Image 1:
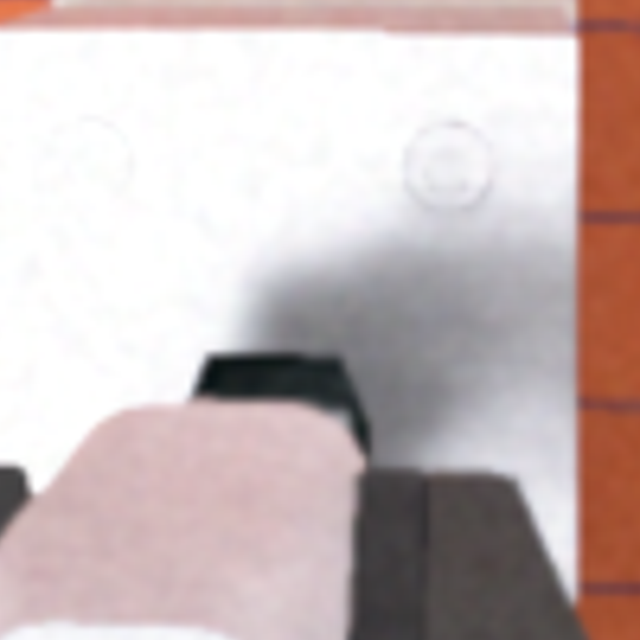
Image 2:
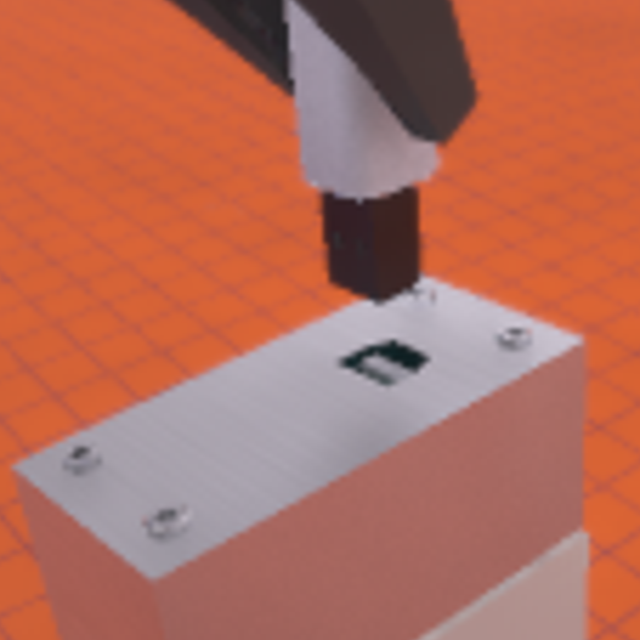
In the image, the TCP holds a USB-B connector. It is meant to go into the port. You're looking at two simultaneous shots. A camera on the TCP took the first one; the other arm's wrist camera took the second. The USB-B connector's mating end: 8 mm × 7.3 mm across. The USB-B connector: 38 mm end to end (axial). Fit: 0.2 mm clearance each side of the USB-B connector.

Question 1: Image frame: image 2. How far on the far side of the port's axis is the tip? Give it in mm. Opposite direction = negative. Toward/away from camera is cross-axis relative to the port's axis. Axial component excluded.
0.1
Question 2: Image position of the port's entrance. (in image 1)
[273, 439]
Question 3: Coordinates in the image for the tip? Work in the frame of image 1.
[250, 487]
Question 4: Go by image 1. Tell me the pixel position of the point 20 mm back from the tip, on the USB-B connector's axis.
[195, 617]
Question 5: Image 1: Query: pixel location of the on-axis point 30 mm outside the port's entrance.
[196, 622]
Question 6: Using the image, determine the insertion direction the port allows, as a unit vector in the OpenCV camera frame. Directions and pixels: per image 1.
[0.00, 0.05, 1.00]
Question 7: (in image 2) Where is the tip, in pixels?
[379, 283]
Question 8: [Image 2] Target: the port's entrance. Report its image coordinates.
[386, 361]
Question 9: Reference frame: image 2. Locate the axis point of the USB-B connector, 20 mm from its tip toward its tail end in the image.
[365, 100]
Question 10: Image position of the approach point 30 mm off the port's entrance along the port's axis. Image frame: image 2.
[365, 93]
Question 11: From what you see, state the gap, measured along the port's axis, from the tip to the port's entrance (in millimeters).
9.3 mm
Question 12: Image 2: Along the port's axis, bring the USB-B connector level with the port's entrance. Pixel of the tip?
[385, 360]
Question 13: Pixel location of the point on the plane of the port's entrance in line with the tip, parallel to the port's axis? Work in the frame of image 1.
[270, 441]
